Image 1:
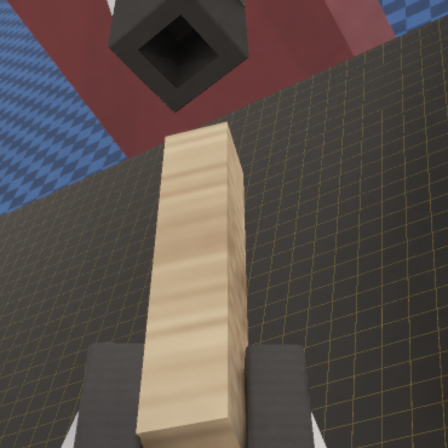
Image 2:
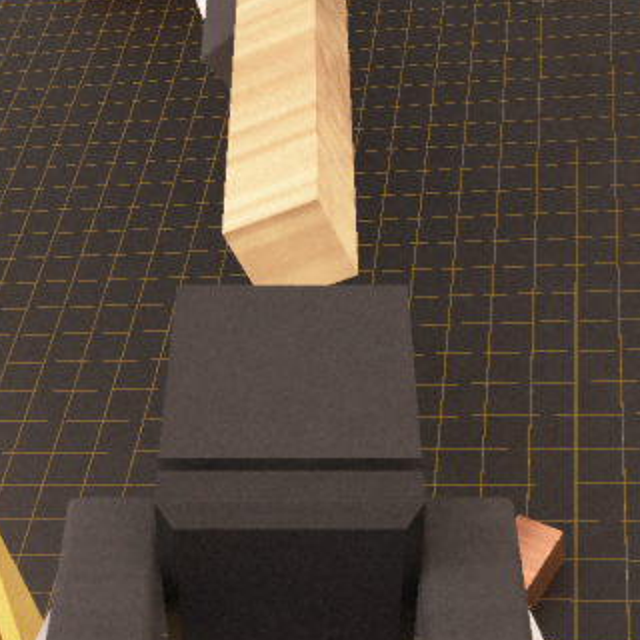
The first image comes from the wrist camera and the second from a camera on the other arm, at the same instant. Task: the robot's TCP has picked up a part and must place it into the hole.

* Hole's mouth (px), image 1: (178, 52)
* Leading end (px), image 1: (205, 155)
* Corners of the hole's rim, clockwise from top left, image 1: (137, 49), (180, 14), (219, 56), (176, 89)
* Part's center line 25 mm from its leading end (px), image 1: (202, 236)
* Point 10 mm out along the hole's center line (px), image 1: (177, 76)
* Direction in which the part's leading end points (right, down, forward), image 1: [0.00, -0.66, 0.75]
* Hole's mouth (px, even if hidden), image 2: (293, 368)
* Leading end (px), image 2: (291, 254)
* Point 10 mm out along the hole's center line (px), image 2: (293, 304)
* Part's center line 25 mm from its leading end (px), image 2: (292, 133)
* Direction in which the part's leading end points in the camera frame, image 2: [0.00, 0.71, -0.70]
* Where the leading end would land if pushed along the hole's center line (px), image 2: (288, 428)
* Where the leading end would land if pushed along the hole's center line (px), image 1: (205, 77)

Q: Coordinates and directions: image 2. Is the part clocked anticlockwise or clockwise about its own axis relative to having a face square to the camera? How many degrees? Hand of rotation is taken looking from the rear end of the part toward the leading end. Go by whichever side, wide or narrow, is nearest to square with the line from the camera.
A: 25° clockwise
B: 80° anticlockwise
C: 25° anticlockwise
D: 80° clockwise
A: A

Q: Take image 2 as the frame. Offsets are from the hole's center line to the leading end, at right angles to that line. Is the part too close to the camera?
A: No.

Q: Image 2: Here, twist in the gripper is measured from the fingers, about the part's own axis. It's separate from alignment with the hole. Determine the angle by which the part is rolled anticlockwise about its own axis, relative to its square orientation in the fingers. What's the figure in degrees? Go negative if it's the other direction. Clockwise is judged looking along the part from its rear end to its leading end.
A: +17

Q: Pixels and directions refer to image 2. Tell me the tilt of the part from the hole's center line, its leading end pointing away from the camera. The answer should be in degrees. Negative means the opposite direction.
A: +2

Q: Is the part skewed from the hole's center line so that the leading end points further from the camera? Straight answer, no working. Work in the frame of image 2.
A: Yes

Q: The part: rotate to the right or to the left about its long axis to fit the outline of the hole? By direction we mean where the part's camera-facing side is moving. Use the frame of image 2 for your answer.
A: Right

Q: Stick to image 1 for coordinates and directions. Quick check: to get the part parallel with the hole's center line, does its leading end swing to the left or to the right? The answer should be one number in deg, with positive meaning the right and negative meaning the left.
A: -1
